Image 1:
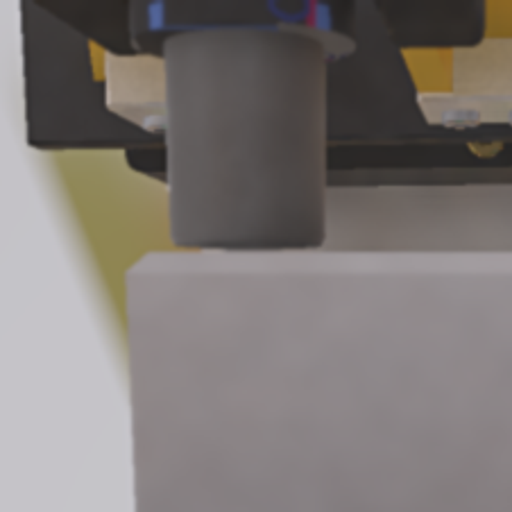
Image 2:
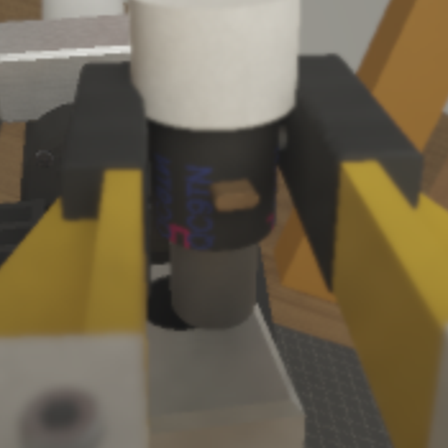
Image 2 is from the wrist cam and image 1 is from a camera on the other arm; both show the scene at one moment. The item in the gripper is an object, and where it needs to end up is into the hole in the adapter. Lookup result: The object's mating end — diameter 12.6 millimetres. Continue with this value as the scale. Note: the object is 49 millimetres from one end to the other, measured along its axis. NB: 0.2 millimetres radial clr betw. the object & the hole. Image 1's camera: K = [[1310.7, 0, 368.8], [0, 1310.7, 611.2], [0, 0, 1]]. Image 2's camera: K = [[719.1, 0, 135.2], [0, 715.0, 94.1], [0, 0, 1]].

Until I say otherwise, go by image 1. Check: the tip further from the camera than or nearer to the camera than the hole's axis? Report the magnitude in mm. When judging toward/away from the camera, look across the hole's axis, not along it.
Further, 3.5 mm
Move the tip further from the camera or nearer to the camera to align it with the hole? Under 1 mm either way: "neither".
Nearer
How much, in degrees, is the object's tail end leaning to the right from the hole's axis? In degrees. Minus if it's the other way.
0
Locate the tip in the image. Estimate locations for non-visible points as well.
(248, 245)
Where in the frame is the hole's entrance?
(302, 260)
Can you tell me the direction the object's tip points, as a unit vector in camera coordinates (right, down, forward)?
[0.00, 0.98, 0.21]
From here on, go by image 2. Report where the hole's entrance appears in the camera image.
(179, 300)
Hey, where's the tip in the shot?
(213, 303)
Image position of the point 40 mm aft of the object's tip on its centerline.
(212, 51)
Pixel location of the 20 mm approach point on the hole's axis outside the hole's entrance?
(177, 187)
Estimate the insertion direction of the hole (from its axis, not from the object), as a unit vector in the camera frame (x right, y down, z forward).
[0.04, 0.93, 0.37]
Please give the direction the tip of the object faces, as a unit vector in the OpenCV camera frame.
[0.04, 0.93, 0.37]
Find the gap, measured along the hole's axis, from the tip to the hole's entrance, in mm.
1.3 mm
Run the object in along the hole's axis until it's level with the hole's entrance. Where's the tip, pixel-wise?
(213, 310)
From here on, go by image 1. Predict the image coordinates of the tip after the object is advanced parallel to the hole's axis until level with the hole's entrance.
(248, 262)
